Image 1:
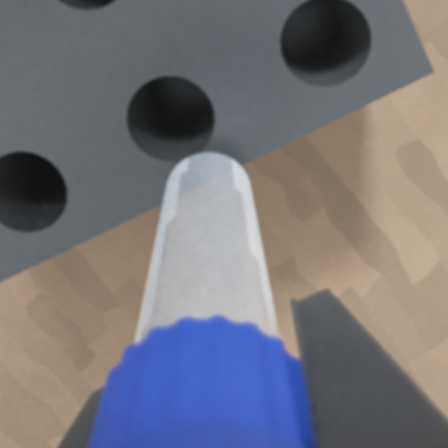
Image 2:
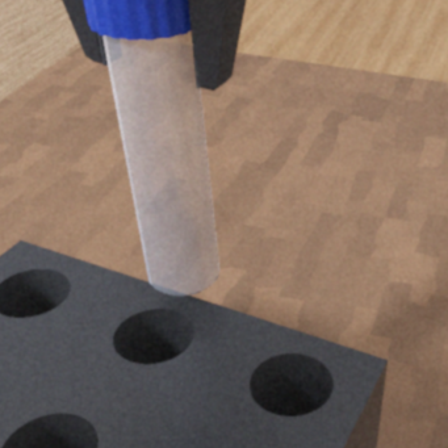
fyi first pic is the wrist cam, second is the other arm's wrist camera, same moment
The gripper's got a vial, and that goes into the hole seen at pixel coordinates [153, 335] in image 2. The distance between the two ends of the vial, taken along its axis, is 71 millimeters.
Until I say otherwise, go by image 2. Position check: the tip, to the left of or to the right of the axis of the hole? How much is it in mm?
right, 9 mm
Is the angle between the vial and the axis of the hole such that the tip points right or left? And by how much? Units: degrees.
right, 1 deg
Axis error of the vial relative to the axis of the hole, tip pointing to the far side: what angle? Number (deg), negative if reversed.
-2
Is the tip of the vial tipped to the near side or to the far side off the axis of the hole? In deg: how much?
near side, 2 deg
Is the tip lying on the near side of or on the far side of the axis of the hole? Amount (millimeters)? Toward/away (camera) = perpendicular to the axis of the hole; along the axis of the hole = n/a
far side, 12 mm
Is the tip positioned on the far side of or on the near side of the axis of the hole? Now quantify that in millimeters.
far side, 12 mm
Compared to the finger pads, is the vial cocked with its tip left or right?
right
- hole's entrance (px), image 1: [170, 119]
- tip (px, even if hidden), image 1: [208, 191]
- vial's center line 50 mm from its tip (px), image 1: [207, 353]
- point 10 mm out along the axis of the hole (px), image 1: [165, 132]
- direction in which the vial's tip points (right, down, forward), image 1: [-0.04, -0.22, 0.98]
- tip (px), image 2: [184, 276]
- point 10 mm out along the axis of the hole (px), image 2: [148, 301]
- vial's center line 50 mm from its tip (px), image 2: [154, 67]
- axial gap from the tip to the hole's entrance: 6 mm
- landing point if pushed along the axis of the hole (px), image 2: [187, 294]
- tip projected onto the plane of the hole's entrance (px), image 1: [209, 181]
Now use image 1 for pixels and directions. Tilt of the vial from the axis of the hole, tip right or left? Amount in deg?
left, 2 deg
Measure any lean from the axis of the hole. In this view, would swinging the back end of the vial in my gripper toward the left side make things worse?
No
